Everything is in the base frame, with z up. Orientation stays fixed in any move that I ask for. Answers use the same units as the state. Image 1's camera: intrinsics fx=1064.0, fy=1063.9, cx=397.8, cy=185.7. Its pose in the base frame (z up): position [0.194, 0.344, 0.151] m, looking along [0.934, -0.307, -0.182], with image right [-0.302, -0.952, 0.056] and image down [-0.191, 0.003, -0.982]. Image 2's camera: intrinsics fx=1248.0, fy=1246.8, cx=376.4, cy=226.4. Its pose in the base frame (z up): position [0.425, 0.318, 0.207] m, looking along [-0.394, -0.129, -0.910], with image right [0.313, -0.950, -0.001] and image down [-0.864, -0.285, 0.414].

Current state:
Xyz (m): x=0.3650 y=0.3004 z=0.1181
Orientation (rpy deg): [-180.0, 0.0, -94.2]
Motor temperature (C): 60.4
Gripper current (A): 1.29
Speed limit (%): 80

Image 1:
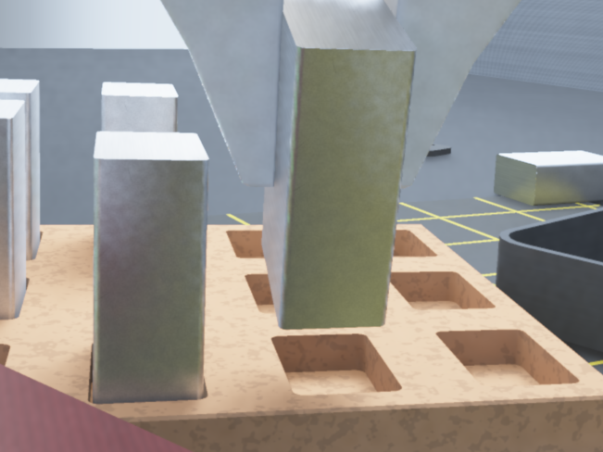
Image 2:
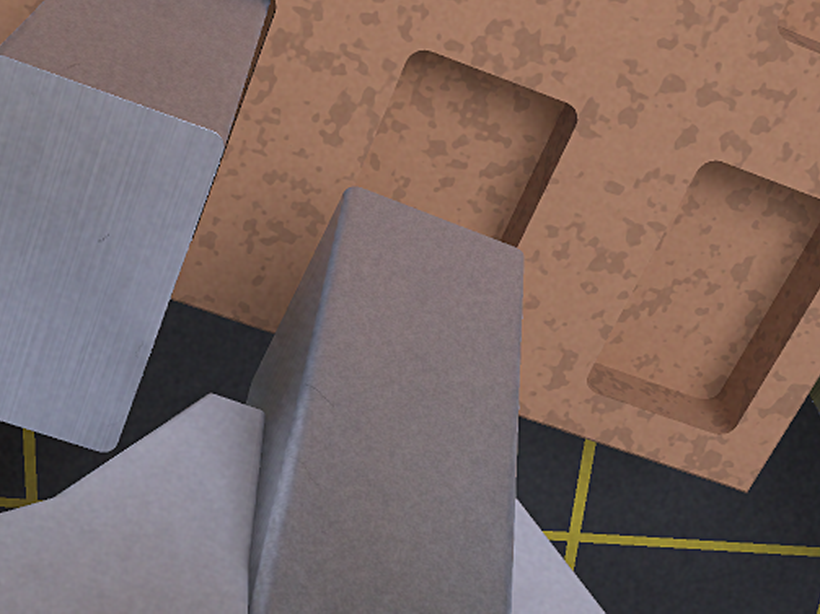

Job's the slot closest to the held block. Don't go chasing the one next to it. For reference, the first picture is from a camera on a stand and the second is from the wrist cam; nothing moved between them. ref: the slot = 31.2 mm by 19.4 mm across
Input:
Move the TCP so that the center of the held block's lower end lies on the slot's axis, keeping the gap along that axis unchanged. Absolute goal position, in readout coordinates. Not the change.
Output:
x=0.3719 y=0.2955 z=0.1181
